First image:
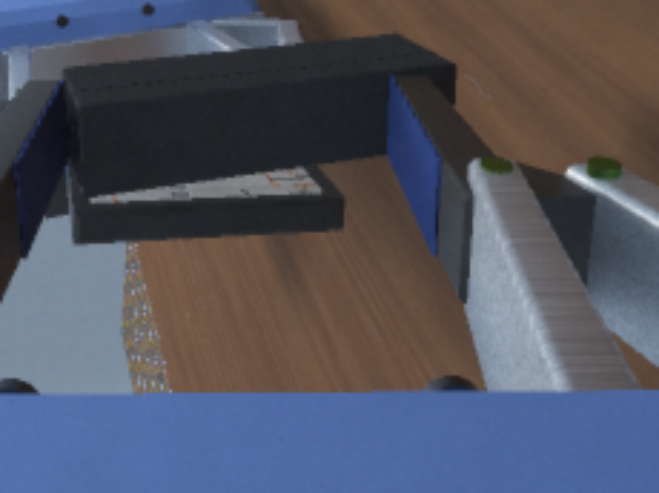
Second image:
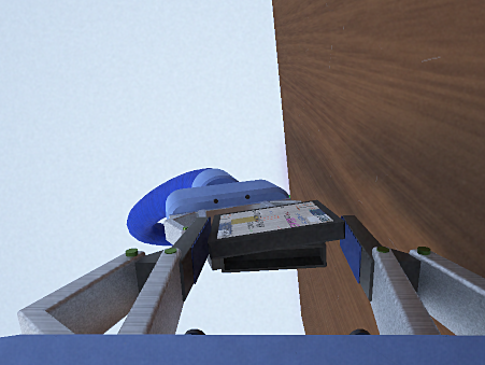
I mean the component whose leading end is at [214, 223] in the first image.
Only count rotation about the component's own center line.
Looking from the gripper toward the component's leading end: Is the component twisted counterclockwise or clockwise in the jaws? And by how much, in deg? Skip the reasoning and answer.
7° counterclockwise
